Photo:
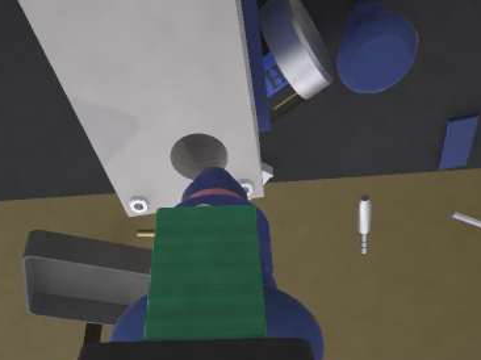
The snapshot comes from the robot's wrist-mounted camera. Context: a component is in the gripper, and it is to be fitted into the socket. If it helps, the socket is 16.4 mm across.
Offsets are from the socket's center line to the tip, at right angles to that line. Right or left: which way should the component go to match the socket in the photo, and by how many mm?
Left, 4 mm
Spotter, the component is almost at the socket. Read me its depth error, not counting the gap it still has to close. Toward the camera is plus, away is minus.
+16 mm
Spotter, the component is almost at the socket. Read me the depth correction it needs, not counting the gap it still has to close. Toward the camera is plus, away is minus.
-16 mm
